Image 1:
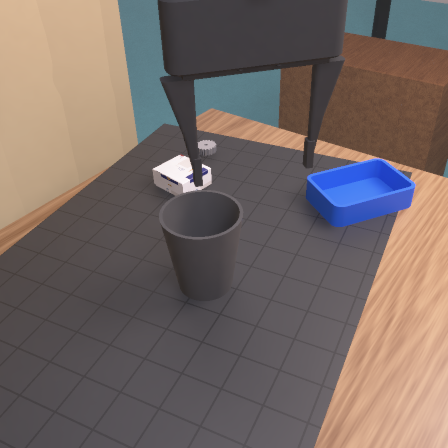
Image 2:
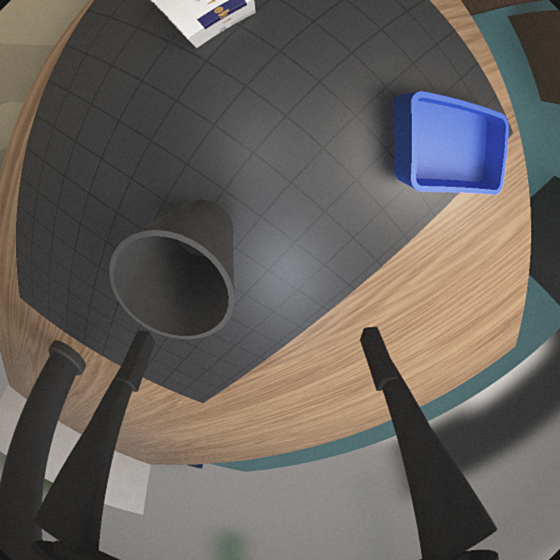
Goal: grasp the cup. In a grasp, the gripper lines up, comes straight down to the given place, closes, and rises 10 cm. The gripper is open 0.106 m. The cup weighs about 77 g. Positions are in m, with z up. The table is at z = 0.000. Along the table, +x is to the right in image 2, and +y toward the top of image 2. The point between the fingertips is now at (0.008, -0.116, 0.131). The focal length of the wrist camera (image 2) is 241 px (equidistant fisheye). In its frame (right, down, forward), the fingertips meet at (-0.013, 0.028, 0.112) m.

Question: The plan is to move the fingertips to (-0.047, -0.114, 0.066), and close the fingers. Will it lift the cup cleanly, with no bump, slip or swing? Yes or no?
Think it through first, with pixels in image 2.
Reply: Open fingertips: (122, 268) and (254, 262)
Their height above the table: 0.066 m
Way in: clear.
The fingers overlap it by 0.030 m from their tips.
Width at the pads: 0.084 m
Once gripped, the pads press on it about 10° from head-on.
Weight: about 77 g
Center of mass: (188, 253), 0.002 m horizontally from the middle of where it's gripped
The pads can hold that.
Answer: Yes
